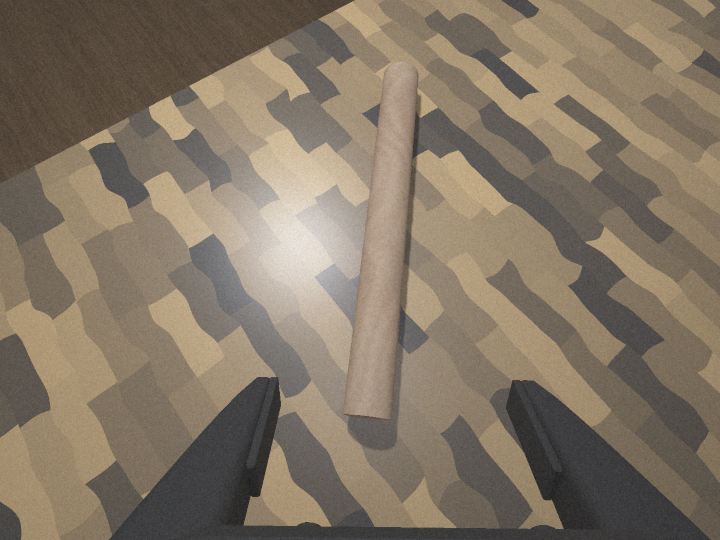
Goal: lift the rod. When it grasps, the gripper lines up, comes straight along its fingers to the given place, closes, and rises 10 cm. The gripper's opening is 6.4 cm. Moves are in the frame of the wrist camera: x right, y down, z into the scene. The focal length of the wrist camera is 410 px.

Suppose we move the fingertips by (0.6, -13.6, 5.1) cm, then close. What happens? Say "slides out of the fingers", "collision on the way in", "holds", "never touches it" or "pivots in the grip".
never touches it

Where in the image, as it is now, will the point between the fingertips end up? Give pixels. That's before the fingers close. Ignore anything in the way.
(397, 19)

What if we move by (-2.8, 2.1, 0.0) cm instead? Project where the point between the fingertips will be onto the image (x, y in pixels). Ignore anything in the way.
(294, 467)

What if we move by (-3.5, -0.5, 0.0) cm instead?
(269, 373)

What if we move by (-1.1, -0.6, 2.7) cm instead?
(354, 352)

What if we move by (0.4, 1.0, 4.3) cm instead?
(396, 383)
